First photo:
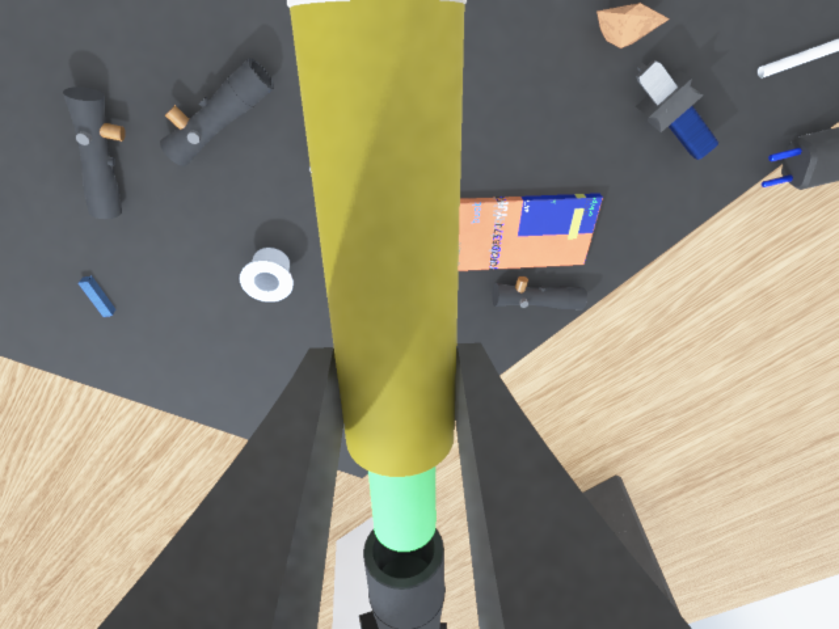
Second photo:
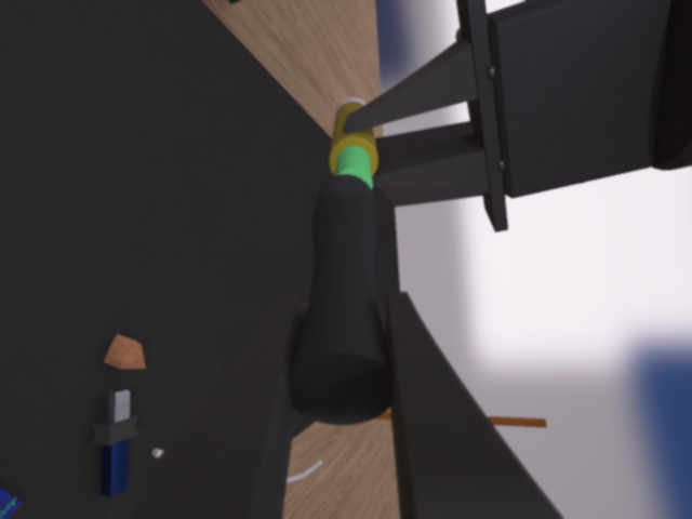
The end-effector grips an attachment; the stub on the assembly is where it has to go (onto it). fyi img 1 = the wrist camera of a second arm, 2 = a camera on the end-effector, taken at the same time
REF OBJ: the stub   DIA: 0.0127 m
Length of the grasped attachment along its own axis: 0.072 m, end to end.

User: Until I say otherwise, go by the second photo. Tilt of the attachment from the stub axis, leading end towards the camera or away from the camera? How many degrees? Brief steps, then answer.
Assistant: If it were straight, the attachment would be seen about 25° from end-on
It's seen about 25° from end-on
Its rear end leans 25 - 25 = 0°
So: 0°

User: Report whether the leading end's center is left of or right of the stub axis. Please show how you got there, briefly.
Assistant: Leading end at x=345, y=200, stub at x=353, y=185
Gap along the axis ≈ 12.2 mm
Pushed straight on, it lands at x=345, y=185
Its miss has a component of 7.9 px left
Scale that way ≈ 2.93 px/mm
Offset = 7.9 / 2.93 = 2.7 mm
So: Left
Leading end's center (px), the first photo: x=403, y=548
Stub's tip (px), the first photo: x=405, y=522
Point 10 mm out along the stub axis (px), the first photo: x=406, y=552
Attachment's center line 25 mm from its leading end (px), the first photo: x=408, y=611
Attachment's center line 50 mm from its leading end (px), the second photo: x=343, y=304
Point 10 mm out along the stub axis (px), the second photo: x=353, y=197
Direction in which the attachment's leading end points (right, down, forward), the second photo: [0.01, -0.56, 0.83]
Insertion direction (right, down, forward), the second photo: [0.01, -0.55, 0.84]
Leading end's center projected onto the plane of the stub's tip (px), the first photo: x=401, y=511
